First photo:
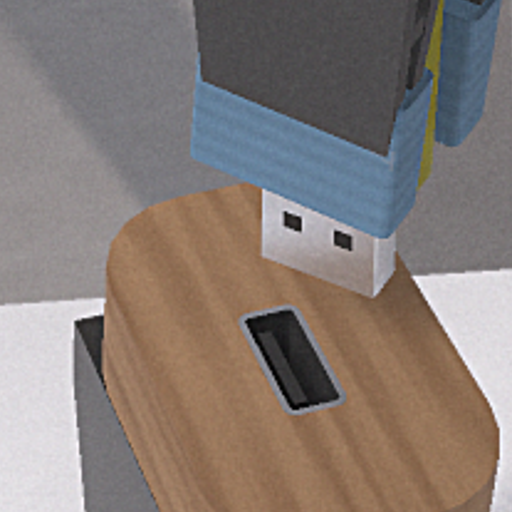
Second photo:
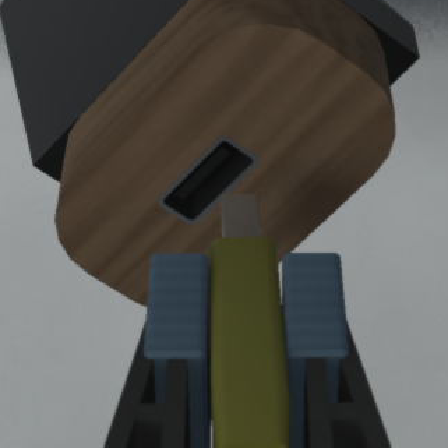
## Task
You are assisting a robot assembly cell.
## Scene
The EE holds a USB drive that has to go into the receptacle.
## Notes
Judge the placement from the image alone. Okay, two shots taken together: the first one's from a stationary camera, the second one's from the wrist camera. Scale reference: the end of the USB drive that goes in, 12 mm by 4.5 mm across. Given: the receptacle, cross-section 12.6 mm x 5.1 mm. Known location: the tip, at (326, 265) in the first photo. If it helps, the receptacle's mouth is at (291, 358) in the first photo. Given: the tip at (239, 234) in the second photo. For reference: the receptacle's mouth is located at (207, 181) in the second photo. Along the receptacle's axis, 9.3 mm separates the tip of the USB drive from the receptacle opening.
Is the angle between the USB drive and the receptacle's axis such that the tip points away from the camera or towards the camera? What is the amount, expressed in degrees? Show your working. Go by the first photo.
Tip at (326, 265)
10 mm back along its center line: (330, 180)
If it were straight, that would be at (335, 184)
The difference has a component of 3.1 px away from the camera
At about 7.21 px/mm, that's 3.1 / 7.21 = 0.4 mm
Its tail end leans asin(0.4 / 10) = 2° that way, so its tip points towards the camera
Final answer: towards, 2 degrees

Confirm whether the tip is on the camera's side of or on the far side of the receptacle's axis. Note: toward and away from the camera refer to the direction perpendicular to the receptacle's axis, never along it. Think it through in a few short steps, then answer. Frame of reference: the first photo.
The first photo: tip at (326, 265), receptacle at (291, 358)
The second photo: tip at (239, 234), receptacle at (207, 181)
Let g be the gap along the axis, d the offset away from the first photo's camera, and s the offset to the right in the first photo
s ≈ 2.4 mm
In the first photo it looks 8.9 mm out along the axis: 0.71 g + 0.71 d - 0.01 s = 8.9
In the second photo it looks 6.3 mm out along the axis: 0.61 g - 0.34 d + 0.72 s = 6.3
Solving: g = 9.3 mm, d = 3.3 mm
Final answer: far side

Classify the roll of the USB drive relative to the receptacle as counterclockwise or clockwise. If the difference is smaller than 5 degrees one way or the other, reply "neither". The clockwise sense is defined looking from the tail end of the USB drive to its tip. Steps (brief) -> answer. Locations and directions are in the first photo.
Across its tip, its midline runs from (270, 244) to (384, 286)
Matched to the receptacle, that would run from (302, 226) to (351, 305)
So it's rolled about 40° counterclockwise
Final answer: counterclockwise

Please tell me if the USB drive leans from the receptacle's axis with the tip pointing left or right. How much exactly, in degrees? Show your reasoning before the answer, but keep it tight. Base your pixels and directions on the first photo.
Tip at (326, 265)
10 mm back along its center line: (330, 180)
If it were straight, that would be at (335, 184)
The difference has a component of 4.9 px left
At about 10.93 px/mm, that's 4.9 / 10.93 = 0.4 mm
Its tail end leans asin(0.4 / 10) = 2° that way, so its tip points right
Final answer: right, 2 degrees
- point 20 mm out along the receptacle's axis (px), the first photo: (306, 199)
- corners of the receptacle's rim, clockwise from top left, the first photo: (243, 319), (291, 308), (341, 399), (291, 411)
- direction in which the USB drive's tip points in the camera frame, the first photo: [-0.01, 0.85, 0.53]
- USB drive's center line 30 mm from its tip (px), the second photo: (248, 409)
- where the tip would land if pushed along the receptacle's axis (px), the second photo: (239, 186)
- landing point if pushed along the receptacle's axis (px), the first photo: (319, 337)

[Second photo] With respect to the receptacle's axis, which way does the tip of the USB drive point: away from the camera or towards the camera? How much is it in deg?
away, 3 degrees

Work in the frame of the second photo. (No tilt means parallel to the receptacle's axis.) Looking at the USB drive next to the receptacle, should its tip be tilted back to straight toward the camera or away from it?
Its tip should be tilted back toward the camera.
